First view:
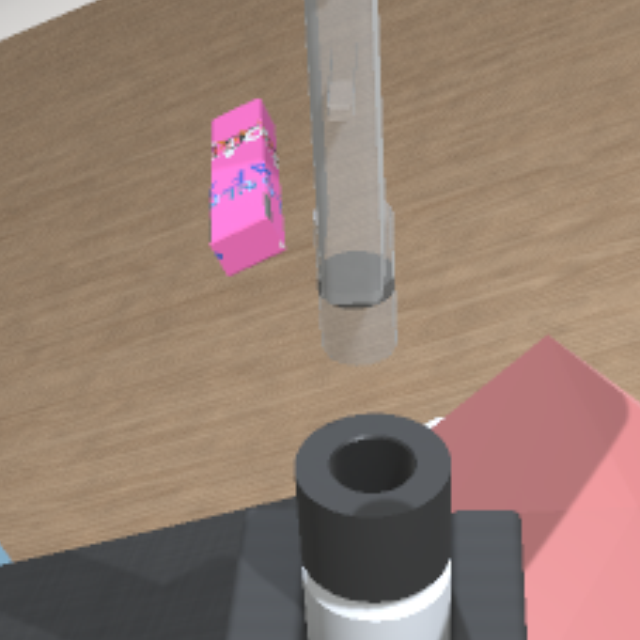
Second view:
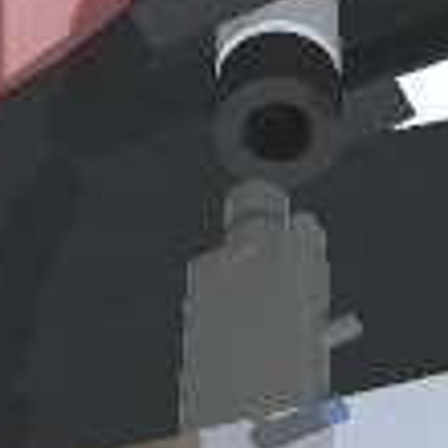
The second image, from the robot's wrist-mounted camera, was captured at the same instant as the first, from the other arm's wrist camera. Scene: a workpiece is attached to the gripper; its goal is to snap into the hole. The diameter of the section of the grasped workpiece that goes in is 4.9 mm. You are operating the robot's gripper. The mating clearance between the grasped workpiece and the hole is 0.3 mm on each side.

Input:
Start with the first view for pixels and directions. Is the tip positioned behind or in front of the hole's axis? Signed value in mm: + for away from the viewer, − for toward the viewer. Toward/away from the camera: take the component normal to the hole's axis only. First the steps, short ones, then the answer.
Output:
The first view: tip at (359, 343), hole at (372, 463)
The second view: tip at (257, 204), hole at (278, 133)
Let g be the gap along the axis, d the offset away from the first view's camera, and s the offset to the right in the first view
s ≈ -0.6 mm
In the first view it looks 7.7 mm out along the axis: 0.75 g + 0.66 d = 7.7
In the second view it looks -1.5 mm across the axis (right is positive): -0.85 d - 0.52 s = -1.5
Solving: g = 8.4 mm, d = 2.1 mm
=> 2.1
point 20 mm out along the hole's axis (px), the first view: (363, 209)
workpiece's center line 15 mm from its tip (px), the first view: (349, 141)
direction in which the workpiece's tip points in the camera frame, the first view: [0.01, 0.86, 0.52]
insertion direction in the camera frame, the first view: [0.00, 0.85, 0.52]
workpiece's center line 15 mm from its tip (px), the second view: (255, 315)
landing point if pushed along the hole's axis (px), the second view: (258, 149)
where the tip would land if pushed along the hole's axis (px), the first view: (363, 442)
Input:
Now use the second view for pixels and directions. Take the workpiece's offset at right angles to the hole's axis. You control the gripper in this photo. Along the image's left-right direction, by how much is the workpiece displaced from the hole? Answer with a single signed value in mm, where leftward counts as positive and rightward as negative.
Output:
+1.5 mm
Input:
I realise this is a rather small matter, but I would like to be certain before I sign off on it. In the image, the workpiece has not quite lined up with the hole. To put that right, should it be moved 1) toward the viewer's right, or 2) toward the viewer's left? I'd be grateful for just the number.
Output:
1
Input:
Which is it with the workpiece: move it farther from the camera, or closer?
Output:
Move it closer to the camera, 1.6 mm.
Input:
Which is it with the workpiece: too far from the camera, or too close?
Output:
Too far from the camera, 1.6 mm.
